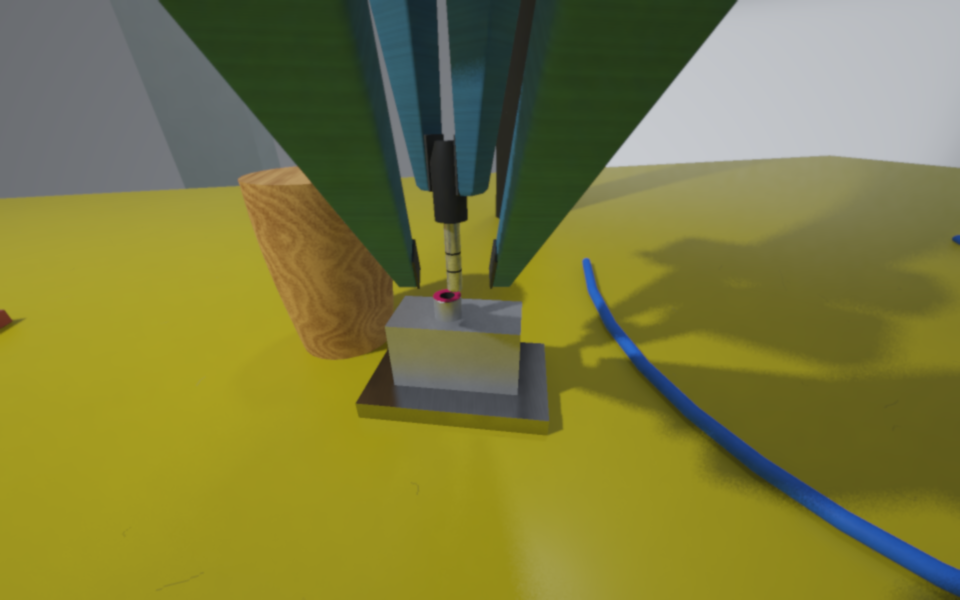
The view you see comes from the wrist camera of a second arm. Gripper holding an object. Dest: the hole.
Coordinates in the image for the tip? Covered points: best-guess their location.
(455, 290)
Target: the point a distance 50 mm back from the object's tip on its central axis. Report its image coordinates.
(448, 164)
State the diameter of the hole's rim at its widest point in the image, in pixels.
16 px
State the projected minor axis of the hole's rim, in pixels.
7 px
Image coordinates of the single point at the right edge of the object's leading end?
(460, 289)
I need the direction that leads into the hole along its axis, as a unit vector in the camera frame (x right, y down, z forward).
[0.01, 0.88, 0.48]
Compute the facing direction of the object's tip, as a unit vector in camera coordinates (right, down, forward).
[0.02, 0.89, 0.45]
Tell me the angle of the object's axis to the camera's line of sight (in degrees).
65°
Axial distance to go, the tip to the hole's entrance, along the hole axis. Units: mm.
3.5 mm
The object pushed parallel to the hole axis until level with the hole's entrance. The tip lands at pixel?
(455, 297)
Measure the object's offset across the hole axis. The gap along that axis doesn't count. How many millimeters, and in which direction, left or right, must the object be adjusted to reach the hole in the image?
3.6 mm, left
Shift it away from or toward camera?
Away
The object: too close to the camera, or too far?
Too close
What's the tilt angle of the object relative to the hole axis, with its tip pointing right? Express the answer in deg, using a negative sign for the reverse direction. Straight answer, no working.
0
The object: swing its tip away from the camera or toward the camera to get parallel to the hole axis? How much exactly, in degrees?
Away, 2°
